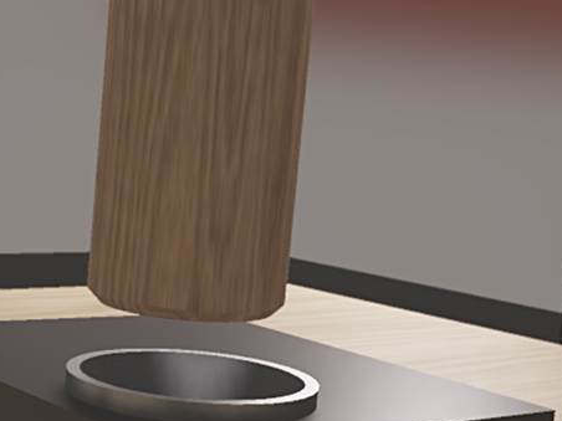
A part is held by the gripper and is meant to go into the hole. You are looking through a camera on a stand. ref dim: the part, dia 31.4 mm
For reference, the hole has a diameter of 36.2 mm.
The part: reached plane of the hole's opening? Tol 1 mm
No
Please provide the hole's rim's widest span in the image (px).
227 px
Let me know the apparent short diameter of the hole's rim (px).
46 px
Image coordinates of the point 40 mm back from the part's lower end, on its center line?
[207, 51]
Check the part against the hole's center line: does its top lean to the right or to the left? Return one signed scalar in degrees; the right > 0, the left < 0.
0
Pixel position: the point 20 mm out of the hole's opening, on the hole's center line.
[203, 249]
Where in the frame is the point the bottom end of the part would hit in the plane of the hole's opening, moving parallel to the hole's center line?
[179, 372]
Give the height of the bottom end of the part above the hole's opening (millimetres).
10.7 mm
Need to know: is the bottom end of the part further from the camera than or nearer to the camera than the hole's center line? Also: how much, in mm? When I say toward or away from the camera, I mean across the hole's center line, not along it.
Further, 0.5 mm
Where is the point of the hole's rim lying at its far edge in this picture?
[194, 353]
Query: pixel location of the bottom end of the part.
[185, 306]
